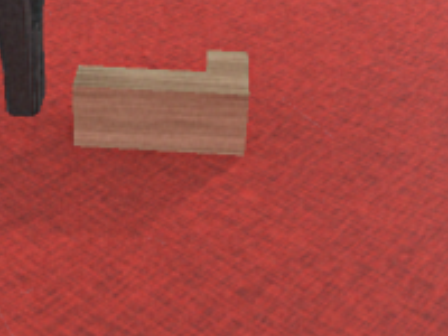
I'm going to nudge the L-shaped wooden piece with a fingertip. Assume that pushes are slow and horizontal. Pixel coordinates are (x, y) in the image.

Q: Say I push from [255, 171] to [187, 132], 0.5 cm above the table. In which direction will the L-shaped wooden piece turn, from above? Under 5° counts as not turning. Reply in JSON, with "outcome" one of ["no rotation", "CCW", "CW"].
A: {"outcome": "CCW"}
